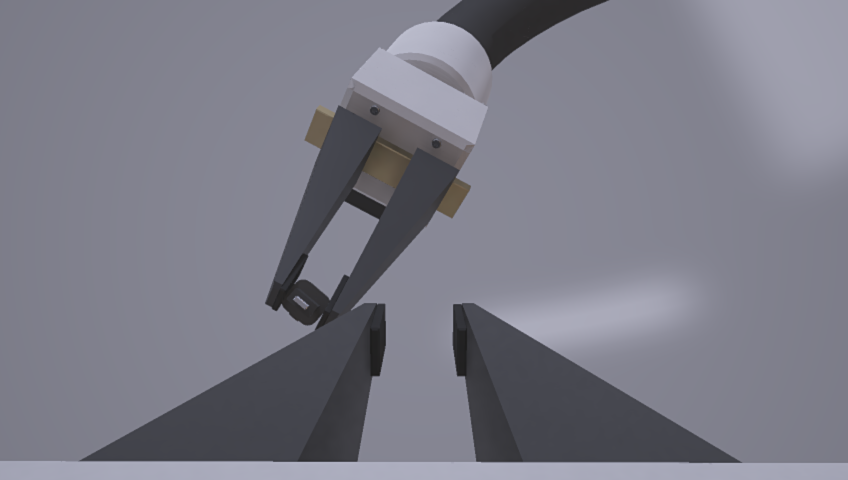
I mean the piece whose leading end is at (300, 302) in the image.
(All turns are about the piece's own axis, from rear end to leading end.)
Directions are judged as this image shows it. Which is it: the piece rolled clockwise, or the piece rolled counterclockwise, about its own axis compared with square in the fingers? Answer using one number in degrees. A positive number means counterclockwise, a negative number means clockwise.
-13
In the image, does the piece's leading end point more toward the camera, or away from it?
toward
